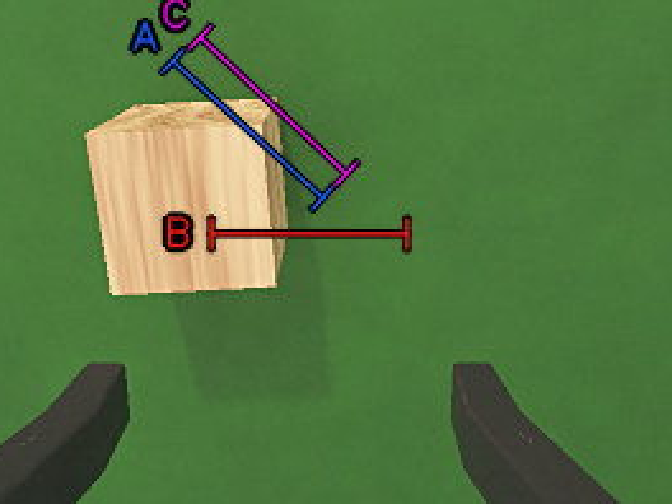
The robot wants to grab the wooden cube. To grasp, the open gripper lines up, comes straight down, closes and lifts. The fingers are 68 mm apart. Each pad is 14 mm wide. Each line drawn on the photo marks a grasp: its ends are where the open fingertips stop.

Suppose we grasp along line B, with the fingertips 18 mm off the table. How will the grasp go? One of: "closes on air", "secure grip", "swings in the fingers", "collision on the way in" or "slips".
collision on the way in
